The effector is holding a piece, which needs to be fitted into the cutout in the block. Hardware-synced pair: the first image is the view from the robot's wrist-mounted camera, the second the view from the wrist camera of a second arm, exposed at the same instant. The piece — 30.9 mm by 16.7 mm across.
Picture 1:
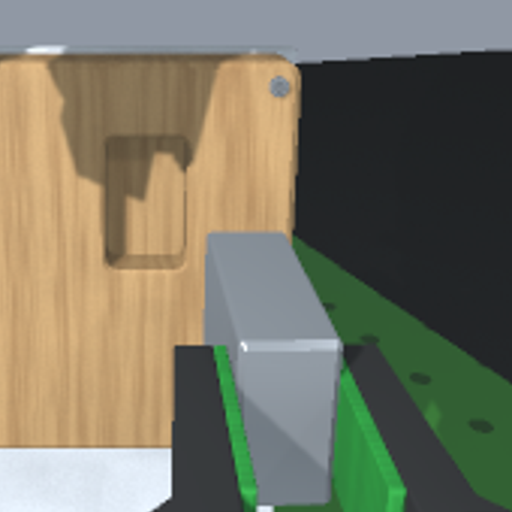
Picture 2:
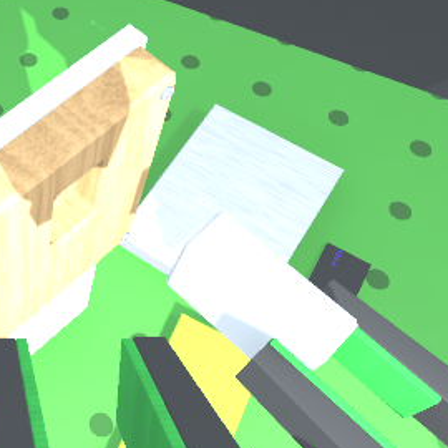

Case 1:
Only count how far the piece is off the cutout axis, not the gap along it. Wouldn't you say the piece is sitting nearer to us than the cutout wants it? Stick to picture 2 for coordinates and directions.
No
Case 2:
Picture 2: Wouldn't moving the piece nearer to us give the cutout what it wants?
Yes
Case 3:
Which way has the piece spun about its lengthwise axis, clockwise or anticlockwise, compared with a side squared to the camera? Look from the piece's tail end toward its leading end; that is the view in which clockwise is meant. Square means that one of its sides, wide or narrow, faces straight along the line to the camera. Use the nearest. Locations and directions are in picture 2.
Clockwise
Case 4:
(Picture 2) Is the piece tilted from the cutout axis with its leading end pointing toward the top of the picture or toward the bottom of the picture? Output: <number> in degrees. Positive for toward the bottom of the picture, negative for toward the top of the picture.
1
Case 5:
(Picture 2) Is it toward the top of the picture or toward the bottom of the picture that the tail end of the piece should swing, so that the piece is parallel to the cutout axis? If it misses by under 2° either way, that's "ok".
ok
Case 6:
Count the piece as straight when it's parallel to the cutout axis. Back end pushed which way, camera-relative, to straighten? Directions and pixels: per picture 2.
Toward the camera.
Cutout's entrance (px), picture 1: [146, 205]
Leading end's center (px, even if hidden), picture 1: [242, 296]
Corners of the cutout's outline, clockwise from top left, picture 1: [104, 138], [188, 138], [185, 270], [105, 270]
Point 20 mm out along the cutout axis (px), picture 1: [147, 236]
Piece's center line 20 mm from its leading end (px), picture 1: [258, 345]
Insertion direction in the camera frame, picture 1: [-0.01, -0.26, 0.97]
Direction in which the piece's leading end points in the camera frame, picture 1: [-0.04, -0.28, 0.96]
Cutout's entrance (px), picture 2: [77, 206]
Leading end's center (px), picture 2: [191, 246]
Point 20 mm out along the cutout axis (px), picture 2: [125, 251]
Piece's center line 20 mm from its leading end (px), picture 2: [244, 292]
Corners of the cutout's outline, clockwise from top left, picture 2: [56, 198], [107, 158], [96, 212], [51, 249]
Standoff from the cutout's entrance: 29.6 mm
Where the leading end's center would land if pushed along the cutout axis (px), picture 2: [120, 184]
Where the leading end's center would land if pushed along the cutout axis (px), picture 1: [227, 243]
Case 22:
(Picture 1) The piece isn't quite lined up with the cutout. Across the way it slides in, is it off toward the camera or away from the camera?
away
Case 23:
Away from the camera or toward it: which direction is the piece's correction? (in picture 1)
Toward the camera.
